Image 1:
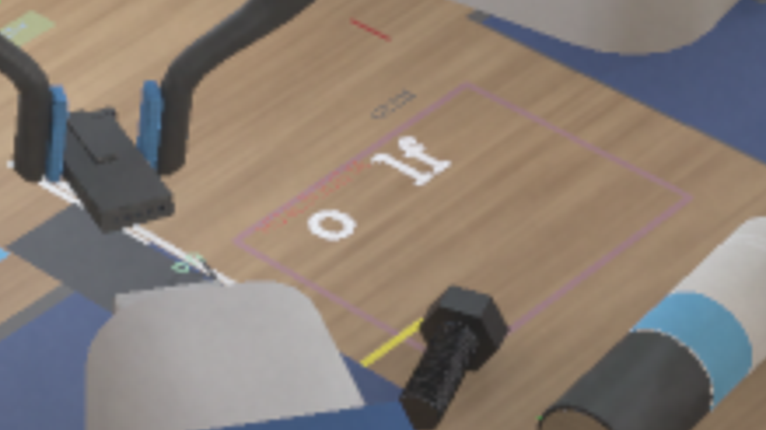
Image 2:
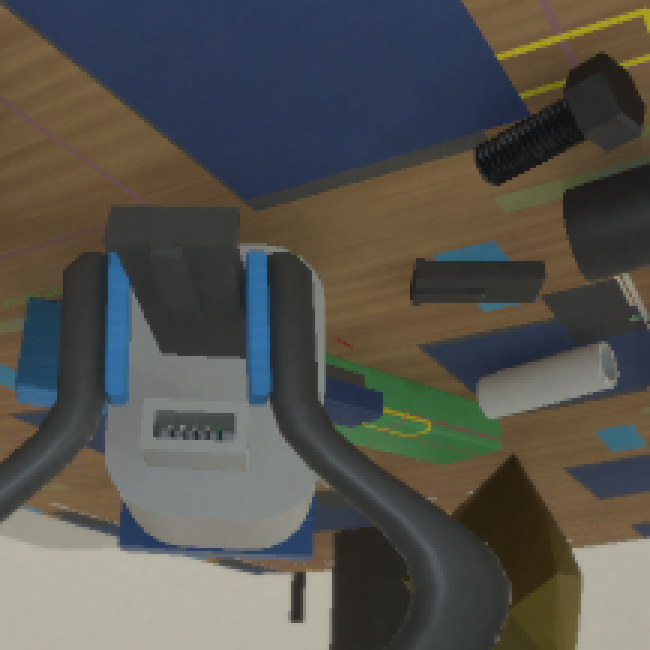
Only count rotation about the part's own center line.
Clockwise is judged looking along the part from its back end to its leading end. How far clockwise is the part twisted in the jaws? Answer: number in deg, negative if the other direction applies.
8
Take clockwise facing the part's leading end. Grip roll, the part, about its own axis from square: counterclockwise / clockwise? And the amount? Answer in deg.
Counterclockwise, 8°
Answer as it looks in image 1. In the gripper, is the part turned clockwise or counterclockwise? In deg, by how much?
Counterclockwise, 8°
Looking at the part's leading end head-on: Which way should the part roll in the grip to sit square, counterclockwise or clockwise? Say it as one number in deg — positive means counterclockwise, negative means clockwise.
-8
